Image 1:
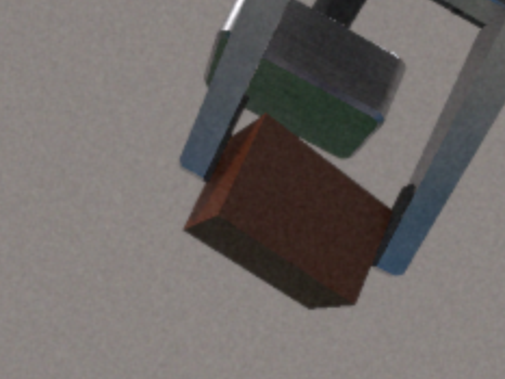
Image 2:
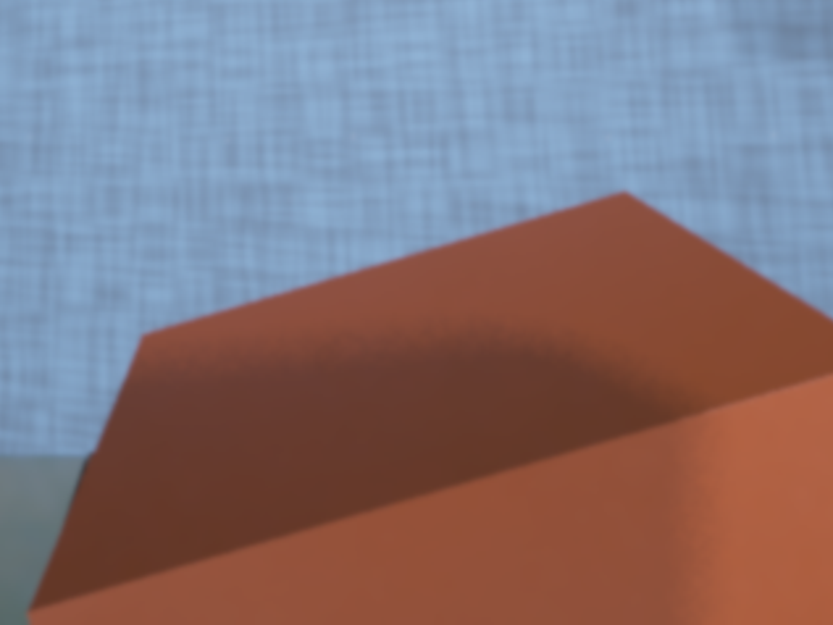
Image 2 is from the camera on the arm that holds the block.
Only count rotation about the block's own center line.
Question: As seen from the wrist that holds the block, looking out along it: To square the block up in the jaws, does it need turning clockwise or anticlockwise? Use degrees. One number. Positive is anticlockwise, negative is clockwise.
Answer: -17
